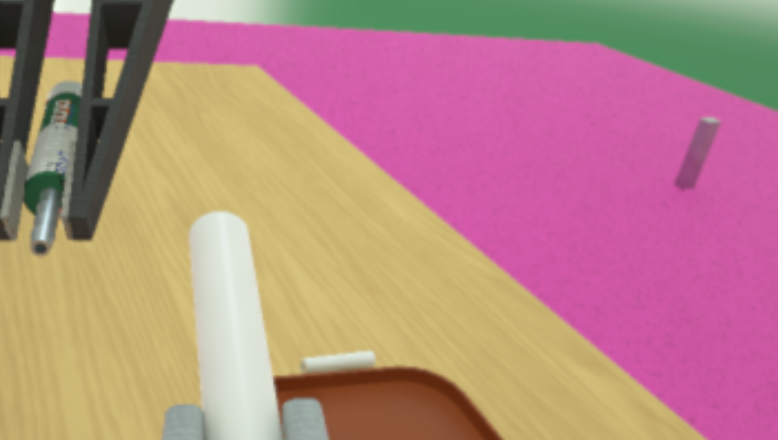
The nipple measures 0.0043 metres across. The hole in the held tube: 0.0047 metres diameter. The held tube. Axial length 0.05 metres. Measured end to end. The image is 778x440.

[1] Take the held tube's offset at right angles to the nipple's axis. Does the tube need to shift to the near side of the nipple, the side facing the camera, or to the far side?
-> far
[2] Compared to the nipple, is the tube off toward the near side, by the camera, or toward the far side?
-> Toward the near side, 5.0 mm.
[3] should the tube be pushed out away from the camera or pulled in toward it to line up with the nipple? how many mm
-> pushed out away from the camera, 5.0 mm
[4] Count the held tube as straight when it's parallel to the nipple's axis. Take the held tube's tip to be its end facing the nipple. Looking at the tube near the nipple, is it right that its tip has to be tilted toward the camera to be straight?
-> No
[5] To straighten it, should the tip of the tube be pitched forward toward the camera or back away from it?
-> The tip should be pitched back away from the camera.
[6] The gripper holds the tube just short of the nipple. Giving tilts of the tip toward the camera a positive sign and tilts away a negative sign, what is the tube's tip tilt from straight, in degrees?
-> +7°
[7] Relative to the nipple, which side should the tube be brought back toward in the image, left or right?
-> Left
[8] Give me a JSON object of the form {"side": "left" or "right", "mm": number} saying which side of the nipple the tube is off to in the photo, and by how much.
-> {"side": "right", "mm": 29.9}
